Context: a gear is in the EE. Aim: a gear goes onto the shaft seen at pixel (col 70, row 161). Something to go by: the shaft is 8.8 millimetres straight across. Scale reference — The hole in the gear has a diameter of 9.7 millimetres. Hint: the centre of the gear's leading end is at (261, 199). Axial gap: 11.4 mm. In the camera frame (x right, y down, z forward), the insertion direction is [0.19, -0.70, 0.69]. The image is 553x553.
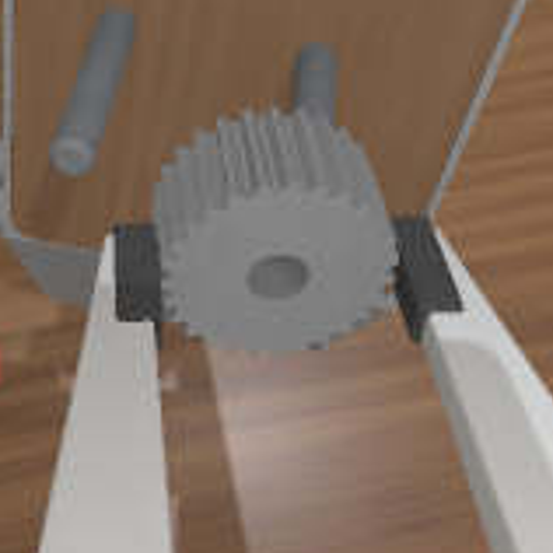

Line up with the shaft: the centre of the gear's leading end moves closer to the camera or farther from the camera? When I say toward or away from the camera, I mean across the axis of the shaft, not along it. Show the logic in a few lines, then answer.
Leading end at (261, 199), shaft at (70, 161)
Gap along the axis ≈ 11.4 mm
Pushed straight on, it lands at (266, 159)
Its miss has a component of 46.5 px closer to the camera
Scale that way ≈ 4.36 px/mm
Offset = 46.5 / 4.36 = 10.7 mm
So: Farther

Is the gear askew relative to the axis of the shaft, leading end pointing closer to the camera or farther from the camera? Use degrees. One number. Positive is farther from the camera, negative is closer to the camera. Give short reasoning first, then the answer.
Leading end at (261, 199)
10 mm back along its center line: (269, 238)
If it were straight, that would be at (256, 238)
The difference has a component of 2.2 px closer to the camera
At about 4.66 px/mm, that's 2.2 / 4.66 = 0.5 mm
Its tail end leans asin(0.5 / 10) = 3° that way, so its leading end points farther from the camera
So: 3

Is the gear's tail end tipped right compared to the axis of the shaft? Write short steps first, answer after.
Leading end at (261, 199)
10 mm back along its center line: (269, 238)
If it were straight, that would be at (256, 238)
The difference has a component of 12.4 px right
At about 6.16 px/mm, that's 12.4 / 6.16 = 2.0 mm
Its tail end leans asin(2.0 / 10) = 12° that way, so its leading end points left
So: Yes
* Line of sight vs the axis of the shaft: 40 deg
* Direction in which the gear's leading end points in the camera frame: [-0.02, -0.70, 0.71]
